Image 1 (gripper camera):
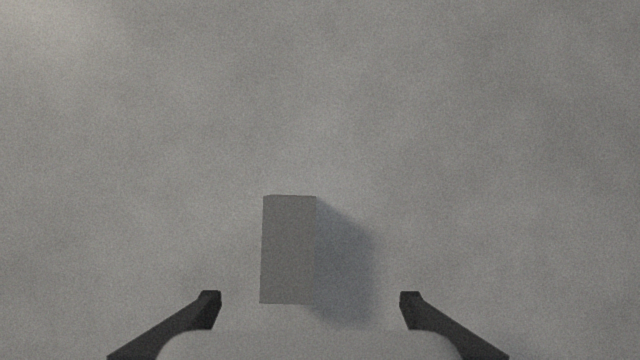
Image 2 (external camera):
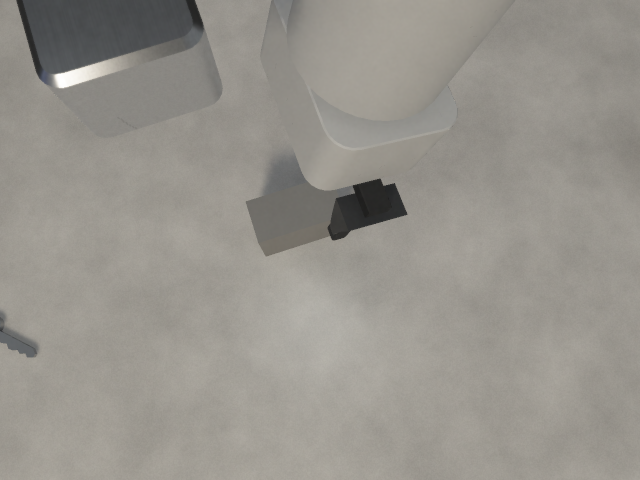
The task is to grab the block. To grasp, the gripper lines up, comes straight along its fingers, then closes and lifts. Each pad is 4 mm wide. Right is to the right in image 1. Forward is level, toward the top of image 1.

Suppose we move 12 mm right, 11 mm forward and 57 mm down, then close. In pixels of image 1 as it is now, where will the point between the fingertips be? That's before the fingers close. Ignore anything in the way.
(334, 244)

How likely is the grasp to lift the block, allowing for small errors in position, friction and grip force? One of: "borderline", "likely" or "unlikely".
borderline

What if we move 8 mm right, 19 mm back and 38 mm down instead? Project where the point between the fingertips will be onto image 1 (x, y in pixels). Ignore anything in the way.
(328, 313)

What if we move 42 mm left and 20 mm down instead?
(212, 285)
